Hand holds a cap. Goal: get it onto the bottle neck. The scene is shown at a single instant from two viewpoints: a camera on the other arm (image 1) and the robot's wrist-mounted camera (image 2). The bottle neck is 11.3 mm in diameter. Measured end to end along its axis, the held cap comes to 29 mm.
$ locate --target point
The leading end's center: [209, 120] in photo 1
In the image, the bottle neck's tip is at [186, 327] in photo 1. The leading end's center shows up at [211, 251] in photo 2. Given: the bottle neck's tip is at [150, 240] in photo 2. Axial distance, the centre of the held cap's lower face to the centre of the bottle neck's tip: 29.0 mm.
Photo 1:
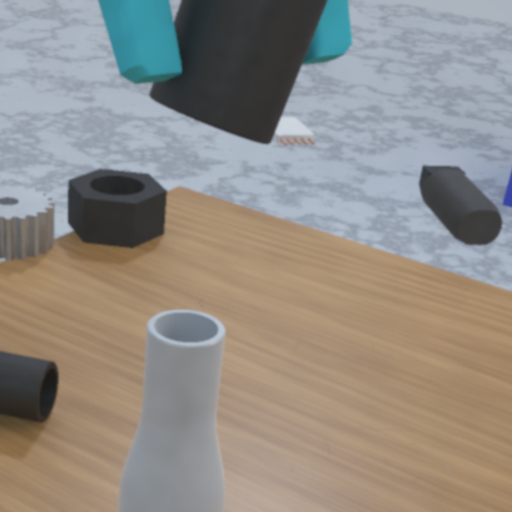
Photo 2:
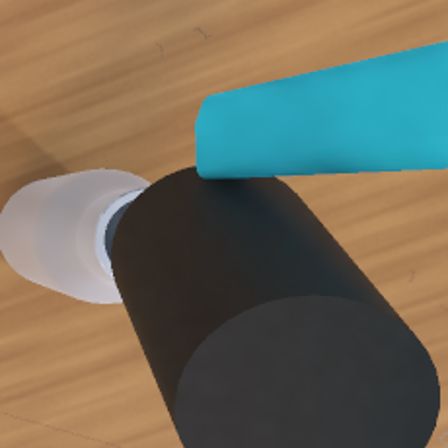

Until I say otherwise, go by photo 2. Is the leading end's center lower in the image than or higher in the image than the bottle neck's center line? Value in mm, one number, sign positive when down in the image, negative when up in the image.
+0.5
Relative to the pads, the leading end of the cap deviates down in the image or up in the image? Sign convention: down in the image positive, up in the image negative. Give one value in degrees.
-20
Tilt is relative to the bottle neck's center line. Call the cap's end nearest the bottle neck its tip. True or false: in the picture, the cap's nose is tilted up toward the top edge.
True
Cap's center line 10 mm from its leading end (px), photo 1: [239, 38]
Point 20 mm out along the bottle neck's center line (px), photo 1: [198, 190]
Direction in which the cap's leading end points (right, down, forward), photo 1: [-0.34, 0.85, 0.39]
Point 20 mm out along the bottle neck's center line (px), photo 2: [193, 243]
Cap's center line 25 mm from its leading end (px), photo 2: [289, 380]
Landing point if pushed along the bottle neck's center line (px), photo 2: [146, 245]
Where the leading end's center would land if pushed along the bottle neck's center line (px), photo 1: [191, 327]
